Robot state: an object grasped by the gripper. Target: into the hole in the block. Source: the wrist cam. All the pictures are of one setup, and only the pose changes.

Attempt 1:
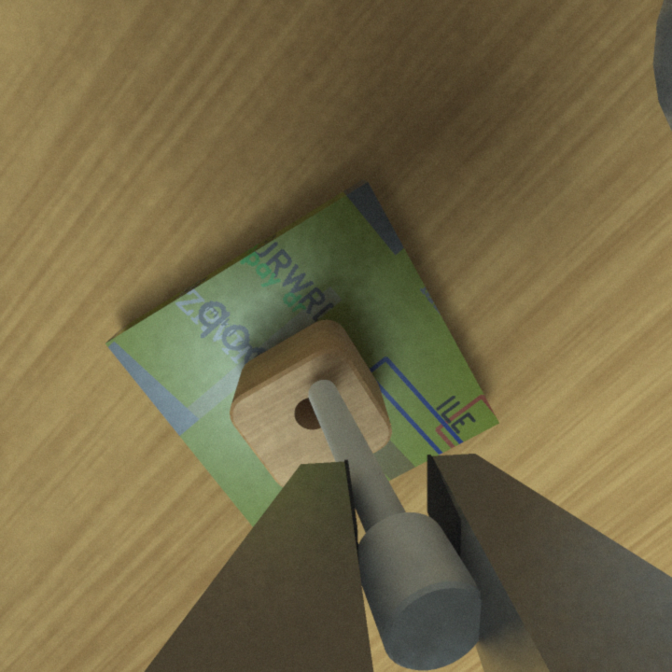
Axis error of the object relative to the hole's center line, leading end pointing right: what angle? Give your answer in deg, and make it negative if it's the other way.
-10.1

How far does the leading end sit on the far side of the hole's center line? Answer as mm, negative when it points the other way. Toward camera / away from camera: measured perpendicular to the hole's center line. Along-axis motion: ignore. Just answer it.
-6

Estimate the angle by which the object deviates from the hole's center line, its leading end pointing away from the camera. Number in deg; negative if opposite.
0.4
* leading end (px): (322, 393)
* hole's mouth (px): (312, 413)

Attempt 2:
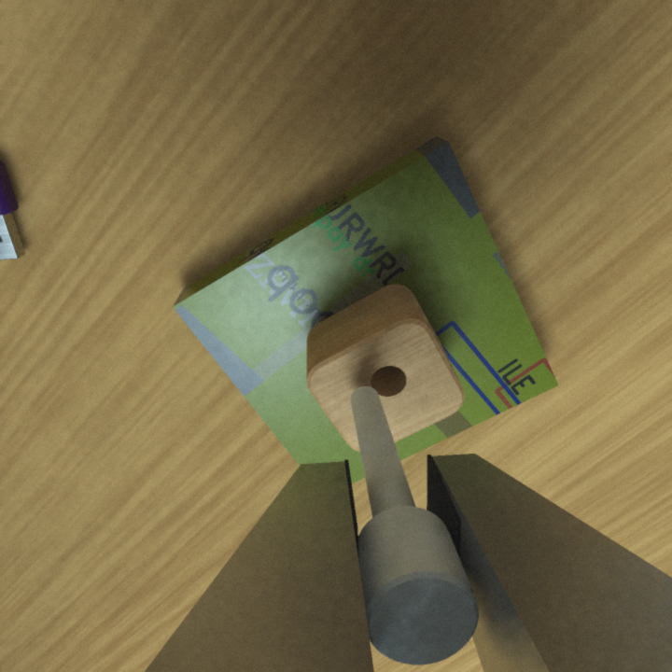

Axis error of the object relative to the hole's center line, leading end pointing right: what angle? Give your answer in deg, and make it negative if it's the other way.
-2.3

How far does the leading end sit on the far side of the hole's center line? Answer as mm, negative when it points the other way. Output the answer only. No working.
0

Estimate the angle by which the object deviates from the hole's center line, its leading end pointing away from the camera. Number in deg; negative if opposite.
10.8
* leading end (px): (364, 399)
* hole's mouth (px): (388, 381)

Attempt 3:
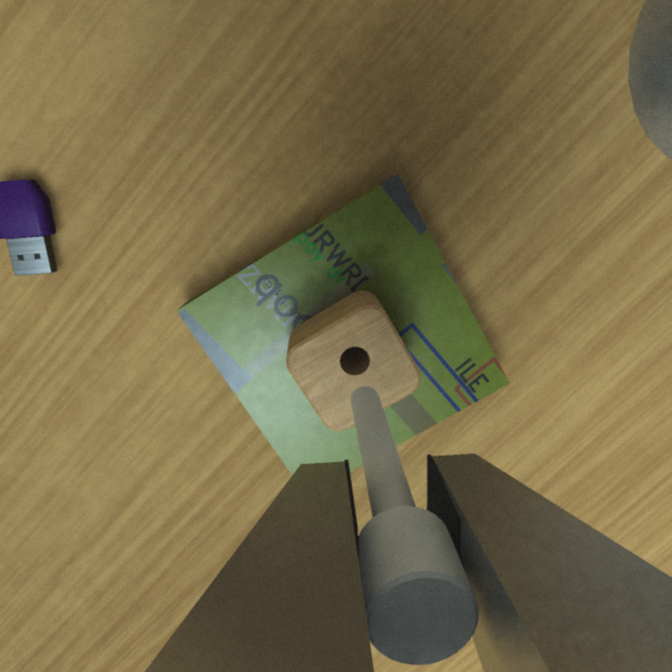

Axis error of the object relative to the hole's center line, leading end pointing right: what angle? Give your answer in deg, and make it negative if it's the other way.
0.0

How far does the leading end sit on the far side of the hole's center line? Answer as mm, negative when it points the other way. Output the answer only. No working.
0

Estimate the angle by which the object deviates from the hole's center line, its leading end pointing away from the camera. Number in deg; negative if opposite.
0.0
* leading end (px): (364, 399)
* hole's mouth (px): (354, 361)

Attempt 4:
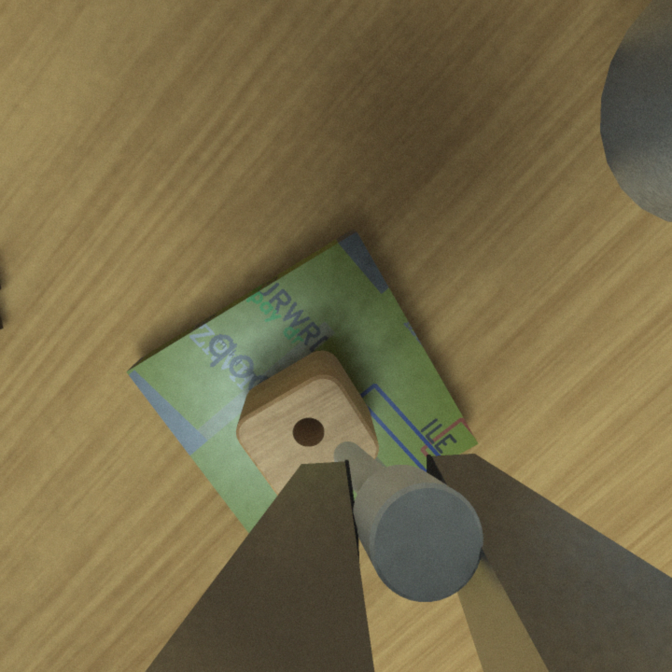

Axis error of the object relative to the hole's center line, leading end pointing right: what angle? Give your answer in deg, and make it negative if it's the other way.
-5.0

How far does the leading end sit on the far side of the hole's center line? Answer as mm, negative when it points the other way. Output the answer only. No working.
-3

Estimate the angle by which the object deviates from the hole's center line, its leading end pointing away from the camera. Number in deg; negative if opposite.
19.4
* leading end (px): (347, 455)
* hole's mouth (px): (308, 432)

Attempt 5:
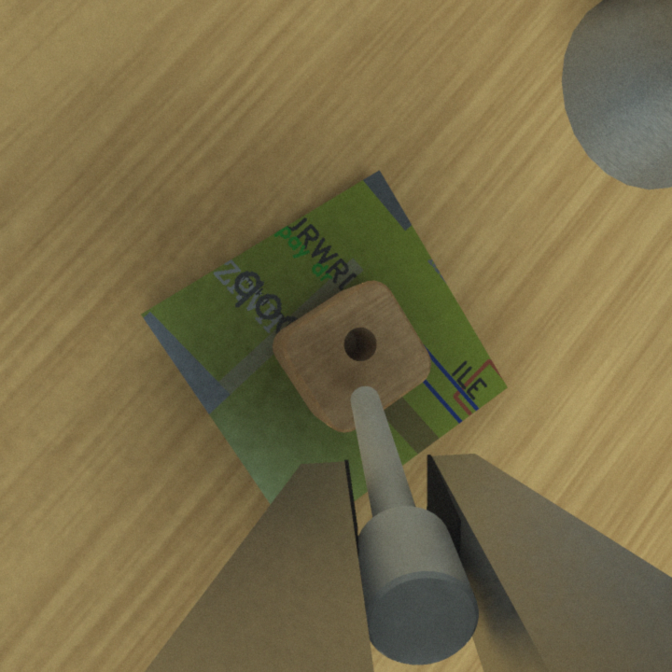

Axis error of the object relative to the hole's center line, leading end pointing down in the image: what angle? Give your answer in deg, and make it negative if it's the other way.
-17.5

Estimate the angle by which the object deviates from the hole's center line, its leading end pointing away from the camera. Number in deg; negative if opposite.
7.0
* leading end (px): (364, 399)
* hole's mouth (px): (360, 344)
